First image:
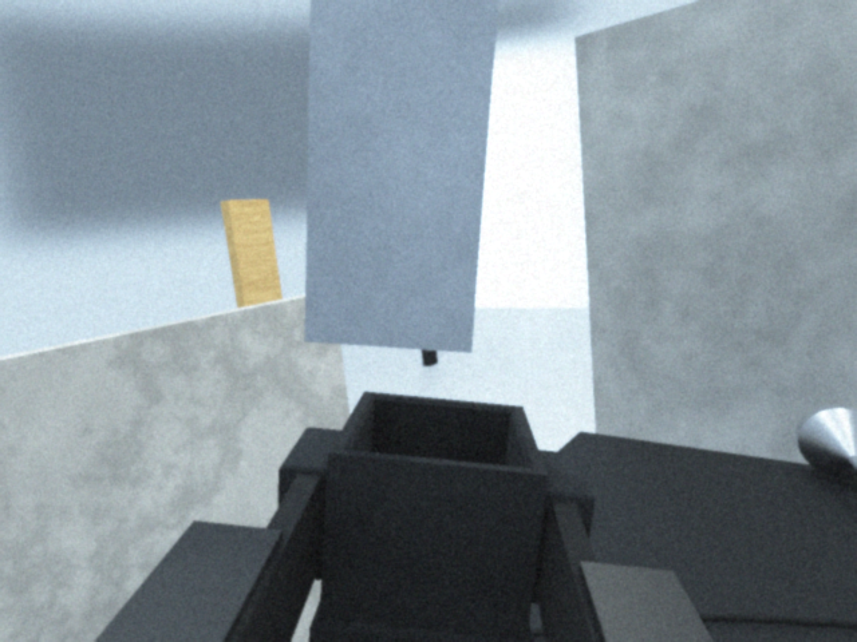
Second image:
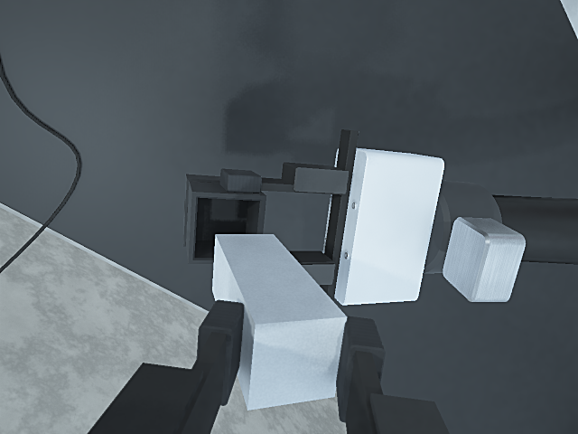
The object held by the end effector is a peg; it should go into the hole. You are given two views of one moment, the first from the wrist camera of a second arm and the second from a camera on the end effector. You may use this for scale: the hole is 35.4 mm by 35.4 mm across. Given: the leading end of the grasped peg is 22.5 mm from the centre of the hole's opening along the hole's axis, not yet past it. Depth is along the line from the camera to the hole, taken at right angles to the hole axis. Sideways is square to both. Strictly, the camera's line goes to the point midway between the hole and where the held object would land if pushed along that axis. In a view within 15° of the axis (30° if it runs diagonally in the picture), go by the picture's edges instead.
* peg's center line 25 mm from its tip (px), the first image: (401, 209)
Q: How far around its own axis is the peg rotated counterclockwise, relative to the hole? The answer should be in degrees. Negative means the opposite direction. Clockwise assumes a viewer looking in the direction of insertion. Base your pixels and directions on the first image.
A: 1
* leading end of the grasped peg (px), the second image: (243, 262)
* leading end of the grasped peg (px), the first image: (395, 329)
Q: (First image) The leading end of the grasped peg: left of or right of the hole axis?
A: left
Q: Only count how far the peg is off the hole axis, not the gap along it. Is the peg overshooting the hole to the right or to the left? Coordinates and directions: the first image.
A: left
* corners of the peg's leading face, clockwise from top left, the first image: (304, 341), (337, 311), (467, 320), (471, 353)
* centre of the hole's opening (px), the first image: (440, 426)
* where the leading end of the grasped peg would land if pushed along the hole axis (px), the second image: (236, 248)
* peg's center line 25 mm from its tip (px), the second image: (253, 281)
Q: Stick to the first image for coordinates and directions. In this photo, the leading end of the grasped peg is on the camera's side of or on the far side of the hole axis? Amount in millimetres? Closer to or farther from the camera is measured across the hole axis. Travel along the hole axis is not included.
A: 5 mm to the camera's side
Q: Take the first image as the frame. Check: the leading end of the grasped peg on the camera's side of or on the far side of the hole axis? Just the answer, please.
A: camera's side
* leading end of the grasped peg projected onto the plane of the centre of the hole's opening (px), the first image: (388, 430)
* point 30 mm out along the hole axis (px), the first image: (452, 295)
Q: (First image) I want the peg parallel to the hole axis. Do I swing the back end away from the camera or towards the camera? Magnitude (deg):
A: 2° away
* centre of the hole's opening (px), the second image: (227, 229)
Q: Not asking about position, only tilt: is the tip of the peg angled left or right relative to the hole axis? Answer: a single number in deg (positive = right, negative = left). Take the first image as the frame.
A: 1
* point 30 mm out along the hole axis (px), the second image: (235, 246)
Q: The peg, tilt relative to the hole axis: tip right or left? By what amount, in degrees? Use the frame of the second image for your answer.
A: 1° left
